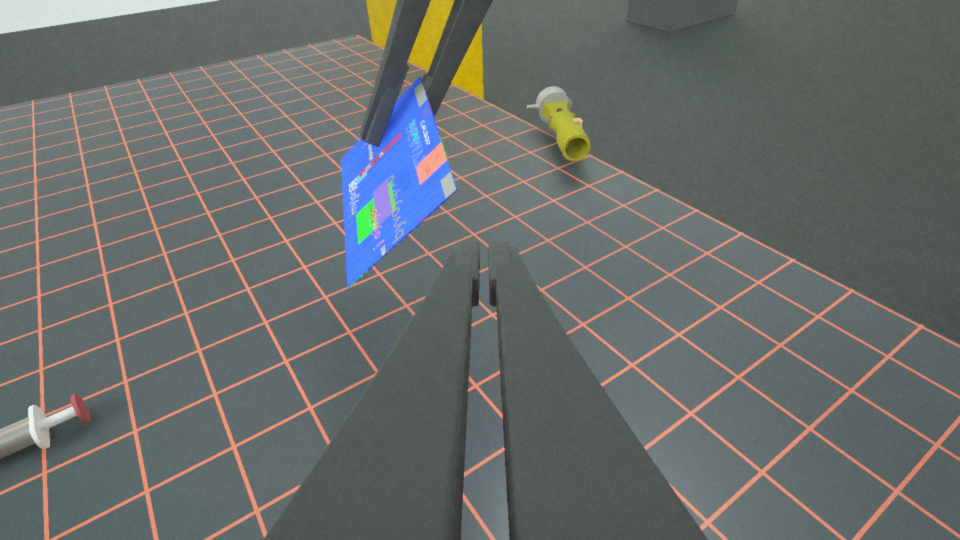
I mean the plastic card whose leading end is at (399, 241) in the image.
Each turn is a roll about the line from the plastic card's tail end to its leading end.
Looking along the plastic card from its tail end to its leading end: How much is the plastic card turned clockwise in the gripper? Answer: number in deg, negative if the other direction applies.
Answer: -17

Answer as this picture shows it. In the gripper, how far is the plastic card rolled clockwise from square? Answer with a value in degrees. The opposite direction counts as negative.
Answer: +17

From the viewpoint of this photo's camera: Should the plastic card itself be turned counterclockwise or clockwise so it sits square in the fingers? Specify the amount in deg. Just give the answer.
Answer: 17° counterclockwise

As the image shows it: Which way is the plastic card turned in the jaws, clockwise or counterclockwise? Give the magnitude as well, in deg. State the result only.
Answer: 17° clockwise
